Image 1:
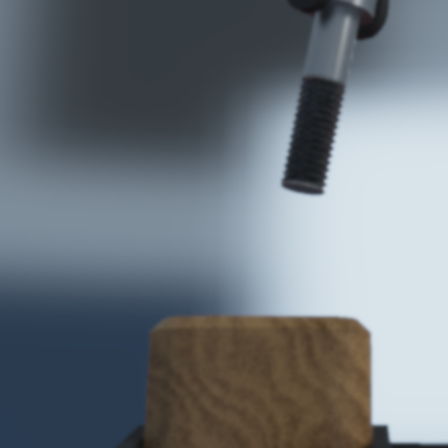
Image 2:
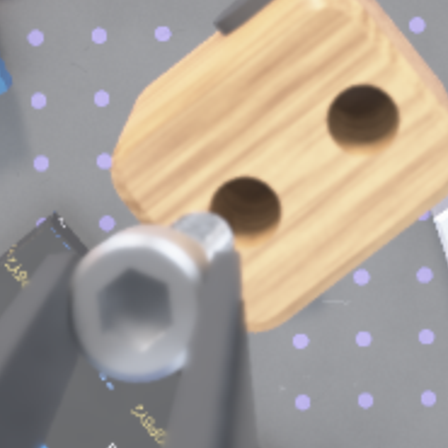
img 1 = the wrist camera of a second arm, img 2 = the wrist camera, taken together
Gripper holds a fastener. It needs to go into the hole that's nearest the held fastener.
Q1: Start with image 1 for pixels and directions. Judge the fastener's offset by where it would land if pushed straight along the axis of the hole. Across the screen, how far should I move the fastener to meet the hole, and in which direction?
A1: 5.3 mm to the left

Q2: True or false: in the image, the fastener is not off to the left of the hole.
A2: True

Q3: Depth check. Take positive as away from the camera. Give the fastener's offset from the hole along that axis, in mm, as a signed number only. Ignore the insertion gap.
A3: +0.7

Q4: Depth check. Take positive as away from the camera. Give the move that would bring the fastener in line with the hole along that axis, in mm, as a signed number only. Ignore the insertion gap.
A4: -0.7

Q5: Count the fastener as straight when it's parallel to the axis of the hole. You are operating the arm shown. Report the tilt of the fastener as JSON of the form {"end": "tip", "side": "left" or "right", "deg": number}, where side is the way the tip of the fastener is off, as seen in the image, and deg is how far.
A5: {"end": "tip", "side": "left", "deg": 10}

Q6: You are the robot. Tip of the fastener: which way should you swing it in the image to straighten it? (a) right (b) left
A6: a

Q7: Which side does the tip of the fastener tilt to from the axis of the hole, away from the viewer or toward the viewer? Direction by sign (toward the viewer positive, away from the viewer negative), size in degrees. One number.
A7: -4
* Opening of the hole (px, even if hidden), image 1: (267, 338)
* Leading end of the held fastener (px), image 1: (302, 190)
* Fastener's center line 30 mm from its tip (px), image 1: (335, 25)
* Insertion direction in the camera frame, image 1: [0.00, 0.96, -0.28]
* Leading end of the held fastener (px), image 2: (199, 247)
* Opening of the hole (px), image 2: (245, 212)
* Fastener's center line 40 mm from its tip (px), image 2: (135, 309)
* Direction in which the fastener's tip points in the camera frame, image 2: [0.10, 0.10, 0.99]
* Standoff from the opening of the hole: 24.9 mm
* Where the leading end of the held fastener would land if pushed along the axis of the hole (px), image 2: (212, 185)
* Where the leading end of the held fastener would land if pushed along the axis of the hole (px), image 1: (300, 338)
